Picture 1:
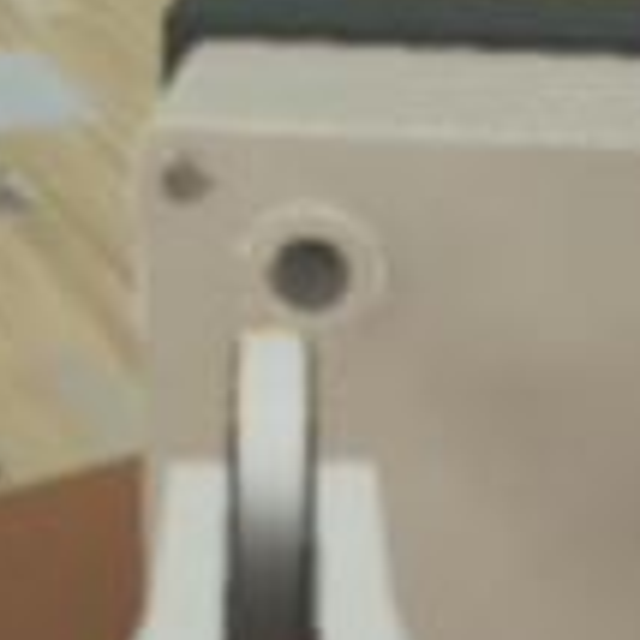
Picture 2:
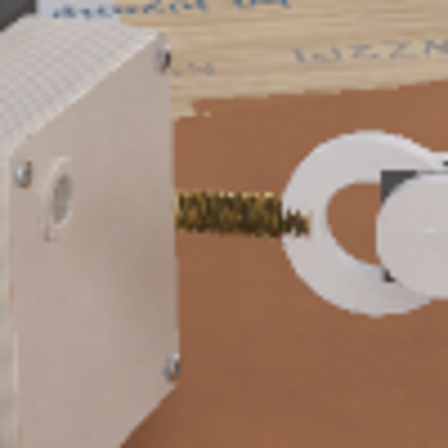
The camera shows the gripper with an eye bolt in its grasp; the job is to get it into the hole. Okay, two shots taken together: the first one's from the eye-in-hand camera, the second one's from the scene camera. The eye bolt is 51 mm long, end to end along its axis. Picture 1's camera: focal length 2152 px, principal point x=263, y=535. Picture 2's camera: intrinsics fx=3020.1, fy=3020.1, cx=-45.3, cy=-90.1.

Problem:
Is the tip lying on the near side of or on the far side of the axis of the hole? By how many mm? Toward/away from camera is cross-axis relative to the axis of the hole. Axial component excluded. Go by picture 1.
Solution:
near side, 1.1 mm
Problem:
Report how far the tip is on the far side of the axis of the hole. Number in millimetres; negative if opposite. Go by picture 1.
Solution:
-1.1
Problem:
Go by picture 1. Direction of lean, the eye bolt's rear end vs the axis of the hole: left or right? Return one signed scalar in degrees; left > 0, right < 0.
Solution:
-7
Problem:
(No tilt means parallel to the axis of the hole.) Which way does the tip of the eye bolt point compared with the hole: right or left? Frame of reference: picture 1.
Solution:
Left
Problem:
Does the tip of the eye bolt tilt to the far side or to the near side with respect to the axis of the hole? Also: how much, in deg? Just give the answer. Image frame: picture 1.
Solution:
far side, 2°
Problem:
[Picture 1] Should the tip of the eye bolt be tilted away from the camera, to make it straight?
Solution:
No
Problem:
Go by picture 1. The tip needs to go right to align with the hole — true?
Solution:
yes
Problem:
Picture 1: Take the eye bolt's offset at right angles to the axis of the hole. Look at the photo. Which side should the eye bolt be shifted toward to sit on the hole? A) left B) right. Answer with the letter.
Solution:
B
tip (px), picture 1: x=272, y=356
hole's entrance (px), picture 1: x=309, y=278
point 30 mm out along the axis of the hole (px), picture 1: x=269, y=402
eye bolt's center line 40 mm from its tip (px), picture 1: x=271, y=566
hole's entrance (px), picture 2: x=63, y=200
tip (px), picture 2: x=178, y=209
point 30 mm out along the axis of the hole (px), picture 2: x=218, y=220
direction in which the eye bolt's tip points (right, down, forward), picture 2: [-0.95, -0.04, 0.32]
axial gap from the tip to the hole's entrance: 22.7 mm
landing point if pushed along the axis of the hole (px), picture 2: x=61, y=194
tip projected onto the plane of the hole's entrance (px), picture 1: x=302, y=266
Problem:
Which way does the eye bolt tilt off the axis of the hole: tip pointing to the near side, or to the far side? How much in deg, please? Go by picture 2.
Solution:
near side, 7°
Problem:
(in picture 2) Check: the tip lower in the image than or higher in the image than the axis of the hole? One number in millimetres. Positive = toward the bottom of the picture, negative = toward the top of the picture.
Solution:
-0.9
